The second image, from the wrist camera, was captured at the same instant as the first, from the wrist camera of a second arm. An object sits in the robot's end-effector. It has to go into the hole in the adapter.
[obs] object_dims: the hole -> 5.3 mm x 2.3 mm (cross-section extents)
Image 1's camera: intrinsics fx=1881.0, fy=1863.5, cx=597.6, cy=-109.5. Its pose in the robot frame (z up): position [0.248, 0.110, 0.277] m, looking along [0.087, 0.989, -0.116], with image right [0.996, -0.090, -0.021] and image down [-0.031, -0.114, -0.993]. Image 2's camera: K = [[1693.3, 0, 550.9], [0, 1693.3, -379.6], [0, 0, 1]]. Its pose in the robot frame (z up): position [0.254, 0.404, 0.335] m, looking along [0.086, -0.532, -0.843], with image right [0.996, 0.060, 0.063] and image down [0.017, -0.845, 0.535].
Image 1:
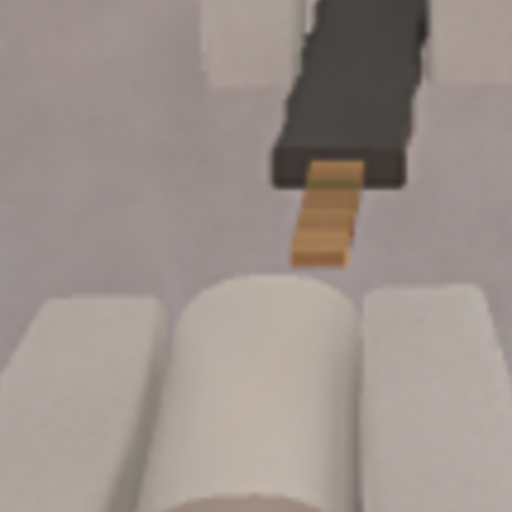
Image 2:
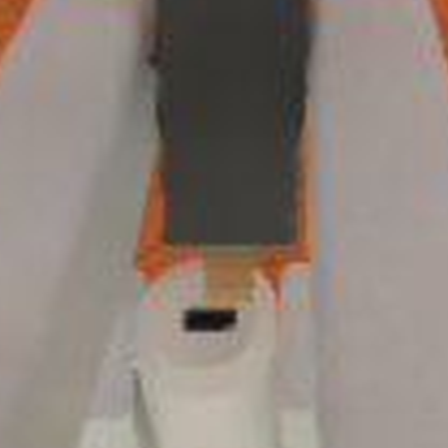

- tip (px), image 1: [318, 259]
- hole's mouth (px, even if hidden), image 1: [279, 338]
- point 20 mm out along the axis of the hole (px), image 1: [294, 209]
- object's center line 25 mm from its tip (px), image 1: [349, 120]
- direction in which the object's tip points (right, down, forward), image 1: [0.02, 0.34, -0.94]
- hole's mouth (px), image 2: [209, 319]
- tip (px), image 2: [228, 294]
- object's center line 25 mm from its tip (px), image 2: [230, 173]
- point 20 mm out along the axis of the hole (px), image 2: [194, 231]
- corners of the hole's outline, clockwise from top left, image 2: [184, 309], [236, 307], [235, 330], [182, 332]
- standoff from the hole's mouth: 0.92 cm
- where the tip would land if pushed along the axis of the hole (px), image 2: [234, 332]
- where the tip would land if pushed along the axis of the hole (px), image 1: [312, 321]
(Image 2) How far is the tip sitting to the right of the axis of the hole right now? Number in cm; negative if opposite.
+0.22
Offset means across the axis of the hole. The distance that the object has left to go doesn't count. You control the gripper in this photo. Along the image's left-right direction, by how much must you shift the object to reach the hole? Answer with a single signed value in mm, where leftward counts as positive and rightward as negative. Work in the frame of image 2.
+2.2 mm
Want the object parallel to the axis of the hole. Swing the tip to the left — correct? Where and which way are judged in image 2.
no
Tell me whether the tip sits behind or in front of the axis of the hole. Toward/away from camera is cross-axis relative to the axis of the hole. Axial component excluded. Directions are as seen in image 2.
in front
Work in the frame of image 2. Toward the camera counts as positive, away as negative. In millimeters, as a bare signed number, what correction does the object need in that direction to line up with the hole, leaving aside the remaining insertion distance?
-2.0
